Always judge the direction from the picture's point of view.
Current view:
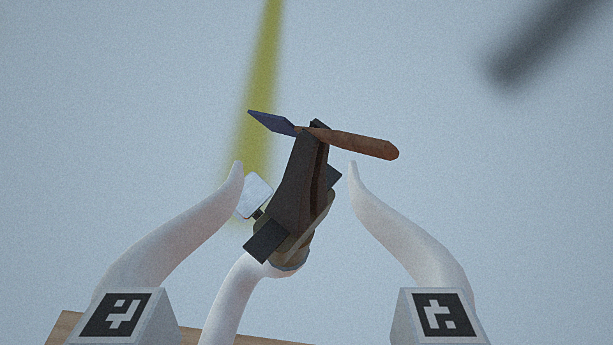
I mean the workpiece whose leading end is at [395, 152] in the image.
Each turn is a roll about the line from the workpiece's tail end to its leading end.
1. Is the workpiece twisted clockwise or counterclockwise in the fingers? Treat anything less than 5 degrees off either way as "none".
counterclockwise
